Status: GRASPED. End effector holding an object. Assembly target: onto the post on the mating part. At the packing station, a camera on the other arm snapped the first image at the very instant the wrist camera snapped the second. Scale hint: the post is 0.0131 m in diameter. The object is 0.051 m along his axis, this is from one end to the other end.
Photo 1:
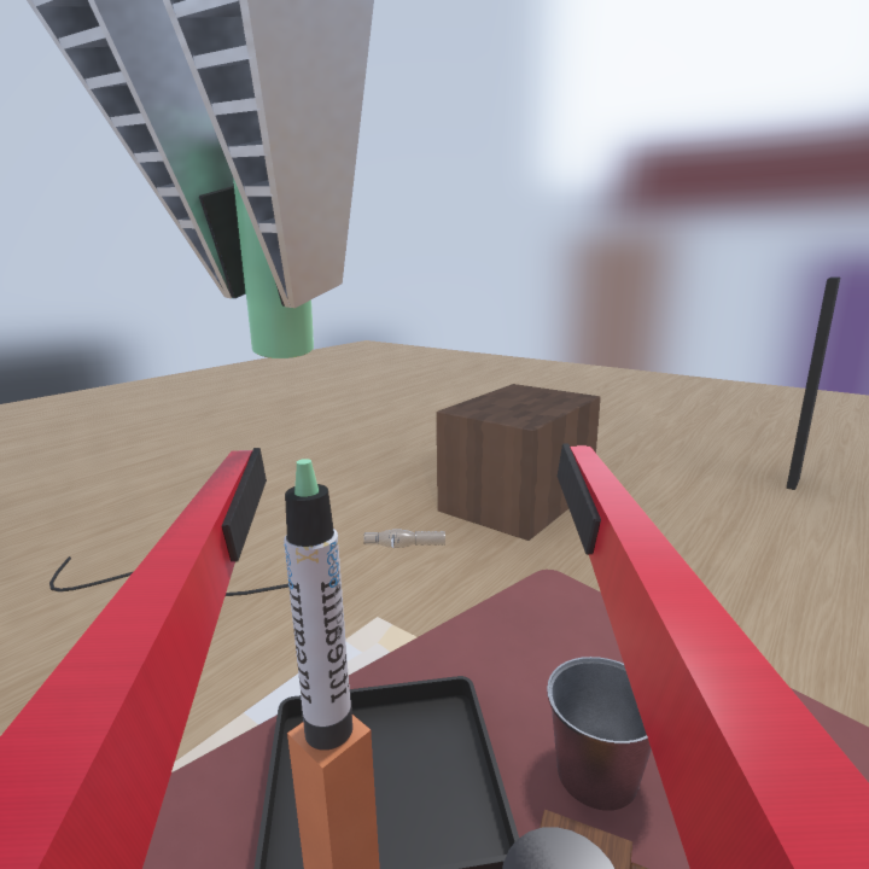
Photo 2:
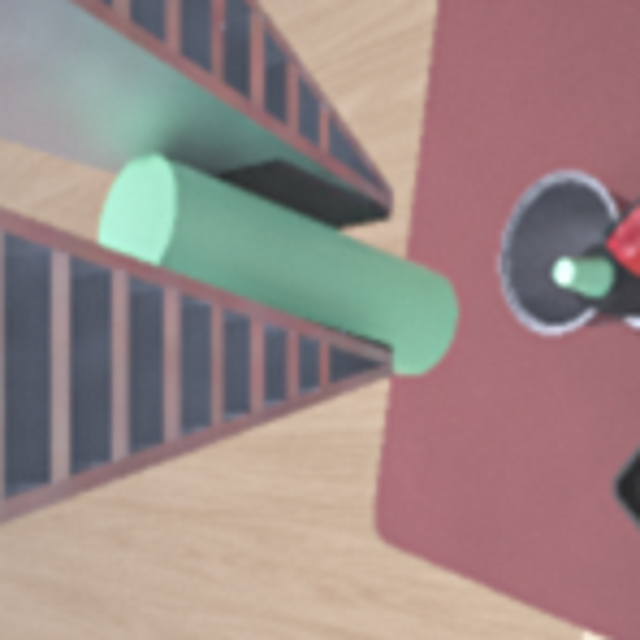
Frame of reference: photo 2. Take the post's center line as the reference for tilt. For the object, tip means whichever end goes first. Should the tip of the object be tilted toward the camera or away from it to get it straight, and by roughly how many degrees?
Toward the camera, 4°
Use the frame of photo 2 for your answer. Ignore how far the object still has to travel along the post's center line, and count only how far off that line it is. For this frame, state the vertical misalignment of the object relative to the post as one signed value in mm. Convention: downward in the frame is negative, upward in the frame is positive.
-10.8 mm
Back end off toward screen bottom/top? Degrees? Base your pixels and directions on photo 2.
Toward screen top, 10°
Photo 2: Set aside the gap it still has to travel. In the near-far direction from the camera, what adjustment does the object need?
Move it nearer the camera.
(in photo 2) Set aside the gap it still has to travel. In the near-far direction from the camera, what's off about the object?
It's too far from the camera.
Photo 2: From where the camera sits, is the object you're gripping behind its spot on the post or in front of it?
Behind
